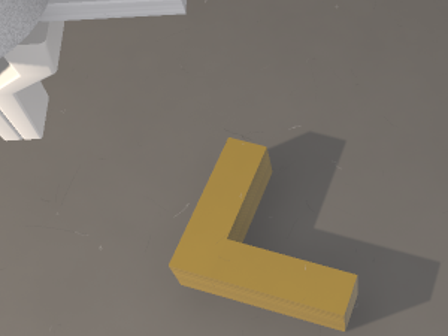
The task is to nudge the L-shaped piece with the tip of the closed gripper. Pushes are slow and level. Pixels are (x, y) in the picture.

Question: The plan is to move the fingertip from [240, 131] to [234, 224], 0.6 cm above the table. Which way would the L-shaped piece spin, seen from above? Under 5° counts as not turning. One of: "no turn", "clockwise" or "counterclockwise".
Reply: counterclockwise
